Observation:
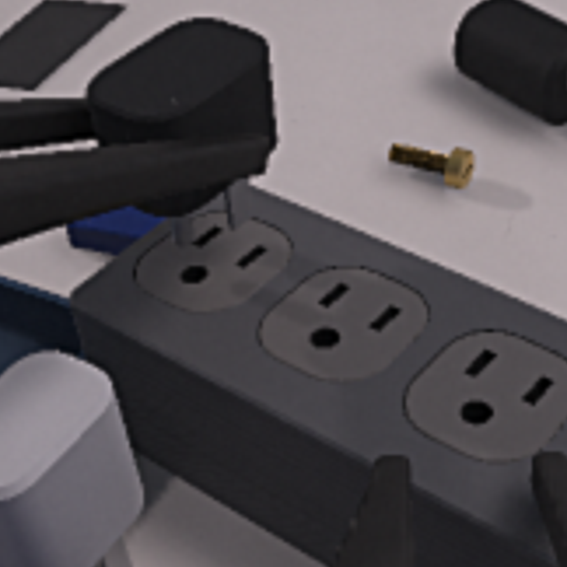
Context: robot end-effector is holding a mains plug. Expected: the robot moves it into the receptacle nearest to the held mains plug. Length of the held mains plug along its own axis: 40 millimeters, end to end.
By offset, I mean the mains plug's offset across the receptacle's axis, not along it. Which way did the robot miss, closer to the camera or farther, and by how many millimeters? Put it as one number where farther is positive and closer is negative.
+3 mm
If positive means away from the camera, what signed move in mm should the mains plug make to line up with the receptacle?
-3 mm
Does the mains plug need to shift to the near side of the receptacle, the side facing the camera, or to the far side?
near
